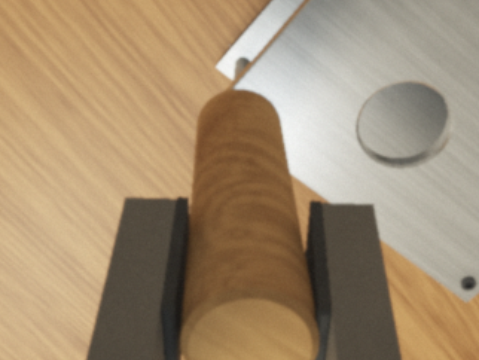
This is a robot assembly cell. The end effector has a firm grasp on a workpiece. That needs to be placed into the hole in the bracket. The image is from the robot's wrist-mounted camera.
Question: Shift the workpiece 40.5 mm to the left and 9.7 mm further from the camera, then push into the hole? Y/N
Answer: No. That move goes the wrong way. Tilt the workpiece's tail end 3° to the left, pivoting on its tip. Move the workpiece 40.5 mm to the right and 9.7 mm further from the camera. Then push it straight in.
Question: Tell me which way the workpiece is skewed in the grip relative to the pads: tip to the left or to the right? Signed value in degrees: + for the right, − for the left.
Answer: -3
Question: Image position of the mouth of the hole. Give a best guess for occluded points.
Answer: [404, 125]
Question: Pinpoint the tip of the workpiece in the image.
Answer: [239, 126]
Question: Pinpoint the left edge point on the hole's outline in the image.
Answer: [359, 133]
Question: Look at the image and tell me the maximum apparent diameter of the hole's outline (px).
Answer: 94
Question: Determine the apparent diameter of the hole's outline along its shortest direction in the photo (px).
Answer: 81
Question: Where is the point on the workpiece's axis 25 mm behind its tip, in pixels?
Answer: [241, 173]
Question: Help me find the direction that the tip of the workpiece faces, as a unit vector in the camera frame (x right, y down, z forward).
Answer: [-0.03, -0.45, 0.89]
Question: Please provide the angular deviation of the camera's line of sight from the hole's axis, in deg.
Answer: 28
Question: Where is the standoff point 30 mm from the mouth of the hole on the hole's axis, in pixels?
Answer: [428, 186]
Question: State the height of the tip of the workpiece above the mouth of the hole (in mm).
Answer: 4.5
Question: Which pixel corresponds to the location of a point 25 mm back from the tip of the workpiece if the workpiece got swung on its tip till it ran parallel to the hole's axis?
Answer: [236, 177]
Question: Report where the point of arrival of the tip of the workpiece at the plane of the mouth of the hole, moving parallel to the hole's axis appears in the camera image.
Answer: [239, 118]
